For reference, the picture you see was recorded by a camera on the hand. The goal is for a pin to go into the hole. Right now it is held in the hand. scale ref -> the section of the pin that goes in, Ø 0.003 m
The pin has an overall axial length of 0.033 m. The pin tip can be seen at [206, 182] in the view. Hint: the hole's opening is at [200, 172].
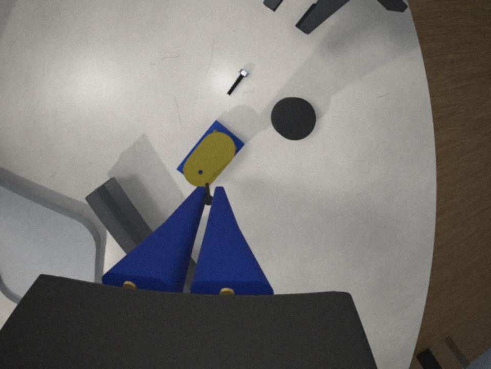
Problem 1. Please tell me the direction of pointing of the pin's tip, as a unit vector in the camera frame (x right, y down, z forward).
[-0.17, -0.34, 0.92]
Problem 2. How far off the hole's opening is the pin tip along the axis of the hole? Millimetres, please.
1.5 mm
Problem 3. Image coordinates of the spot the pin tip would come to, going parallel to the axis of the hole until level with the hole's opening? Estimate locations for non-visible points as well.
[207, 181]
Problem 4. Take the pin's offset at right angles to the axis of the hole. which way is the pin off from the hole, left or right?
right
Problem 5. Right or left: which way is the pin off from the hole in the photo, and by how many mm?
Right, 6.5 mm
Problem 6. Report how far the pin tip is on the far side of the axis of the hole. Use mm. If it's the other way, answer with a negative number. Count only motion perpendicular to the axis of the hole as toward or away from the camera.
5.9
